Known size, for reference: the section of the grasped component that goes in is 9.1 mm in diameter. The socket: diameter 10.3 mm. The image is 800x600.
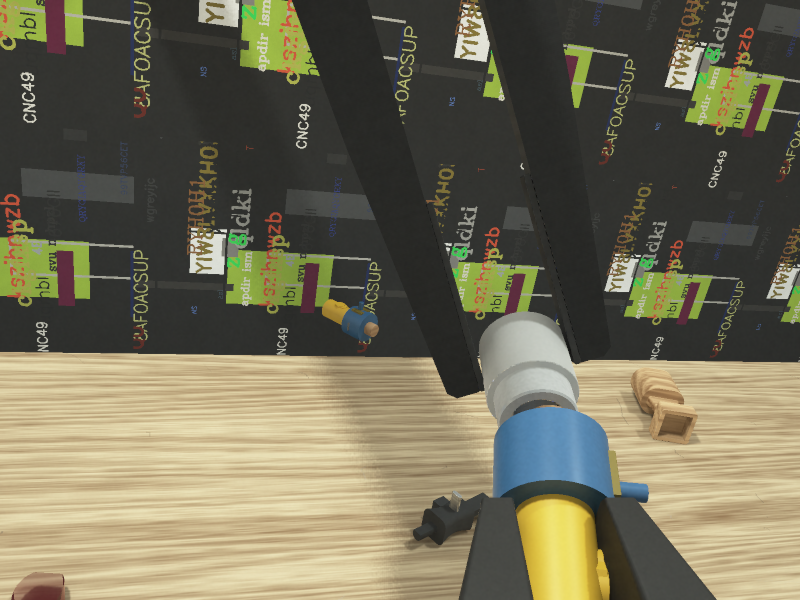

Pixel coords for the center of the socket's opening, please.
(538, 421)
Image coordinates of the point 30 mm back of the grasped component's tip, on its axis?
(556, 562)
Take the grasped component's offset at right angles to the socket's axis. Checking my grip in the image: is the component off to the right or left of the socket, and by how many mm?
Right, 2.0 mm
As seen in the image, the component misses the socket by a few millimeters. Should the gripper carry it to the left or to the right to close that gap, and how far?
To the left, 2.0 mm
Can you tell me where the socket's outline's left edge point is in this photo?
(512, 426)
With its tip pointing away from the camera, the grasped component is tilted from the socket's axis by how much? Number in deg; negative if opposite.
-3
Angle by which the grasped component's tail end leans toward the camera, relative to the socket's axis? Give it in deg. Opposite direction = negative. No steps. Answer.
-3
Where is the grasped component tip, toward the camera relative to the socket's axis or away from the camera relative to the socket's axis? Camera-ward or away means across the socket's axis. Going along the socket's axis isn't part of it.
Toward
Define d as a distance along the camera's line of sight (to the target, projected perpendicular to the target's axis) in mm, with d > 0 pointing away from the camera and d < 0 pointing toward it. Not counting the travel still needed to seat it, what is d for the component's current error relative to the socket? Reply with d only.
-2.1
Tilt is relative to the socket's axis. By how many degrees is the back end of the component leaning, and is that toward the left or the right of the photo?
8°, toward the left.
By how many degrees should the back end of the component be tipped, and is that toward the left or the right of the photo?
8°, toward the right.
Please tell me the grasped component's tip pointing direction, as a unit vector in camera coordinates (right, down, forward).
[0.12, -0.64, 0.76]
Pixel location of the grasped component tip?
(548, 420)
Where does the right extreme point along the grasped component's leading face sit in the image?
(571, 417)
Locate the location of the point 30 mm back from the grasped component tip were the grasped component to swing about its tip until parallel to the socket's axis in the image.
(581, 553)
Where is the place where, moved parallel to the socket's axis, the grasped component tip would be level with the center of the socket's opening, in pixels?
(546, 411)
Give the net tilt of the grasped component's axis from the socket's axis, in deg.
9 deg
